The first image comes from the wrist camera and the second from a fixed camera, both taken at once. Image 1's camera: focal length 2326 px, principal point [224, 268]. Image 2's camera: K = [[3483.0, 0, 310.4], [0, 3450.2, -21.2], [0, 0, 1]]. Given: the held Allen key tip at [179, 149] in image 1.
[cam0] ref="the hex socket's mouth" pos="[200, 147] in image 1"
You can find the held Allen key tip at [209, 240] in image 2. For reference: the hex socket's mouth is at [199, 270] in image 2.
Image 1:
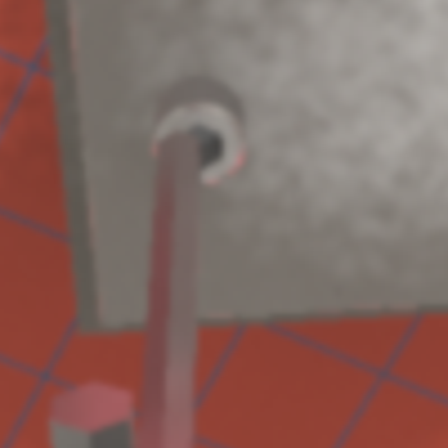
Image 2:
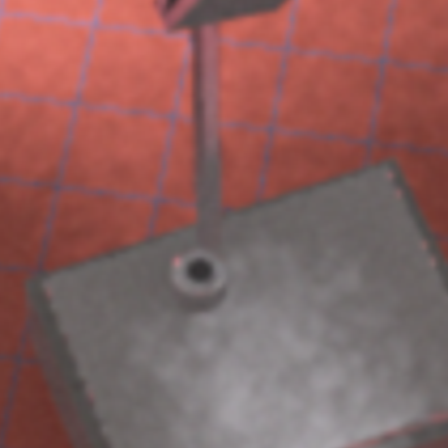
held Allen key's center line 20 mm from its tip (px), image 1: [173, 290]
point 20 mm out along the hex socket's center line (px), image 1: [202, 285]
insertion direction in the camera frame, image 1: [-0.02, -0.49, 0.87]
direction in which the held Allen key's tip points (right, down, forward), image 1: [0.00, -0.49, 0.87]
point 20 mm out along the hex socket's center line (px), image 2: [196, 185]
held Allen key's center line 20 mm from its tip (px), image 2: [207, 150]
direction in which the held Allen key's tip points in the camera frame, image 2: [-0.01, 0.59, 0.80]
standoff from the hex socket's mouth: 4 mm
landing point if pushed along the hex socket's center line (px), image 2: [209, 256]
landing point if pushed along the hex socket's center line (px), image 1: [179, 124]
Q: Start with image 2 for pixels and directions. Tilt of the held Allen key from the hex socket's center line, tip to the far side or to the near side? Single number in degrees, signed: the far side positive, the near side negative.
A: -1
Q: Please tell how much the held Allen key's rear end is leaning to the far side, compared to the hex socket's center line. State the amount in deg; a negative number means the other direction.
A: 1
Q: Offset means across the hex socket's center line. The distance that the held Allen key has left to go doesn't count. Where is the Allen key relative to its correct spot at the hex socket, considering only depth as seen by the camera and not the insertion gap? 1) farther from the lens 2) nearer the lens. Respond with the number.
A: 1
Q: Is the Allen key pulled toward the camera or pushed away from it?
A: pushed
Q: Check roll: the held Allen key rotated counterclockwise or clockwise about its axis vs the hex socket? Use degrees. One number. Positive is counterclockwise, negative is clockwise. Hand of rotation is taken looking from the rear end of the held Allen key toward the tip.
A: 0
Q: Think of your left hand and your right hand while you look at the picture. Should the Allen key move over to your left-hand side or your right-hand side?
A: It should move over to the left-hand side.
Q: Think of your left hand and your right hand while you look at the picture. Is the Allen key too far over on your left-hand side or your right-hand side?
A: It's too far over on the right-hand side.
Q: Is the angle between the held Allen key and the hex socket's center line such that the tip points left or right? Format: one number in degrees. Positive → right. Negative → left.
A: 0
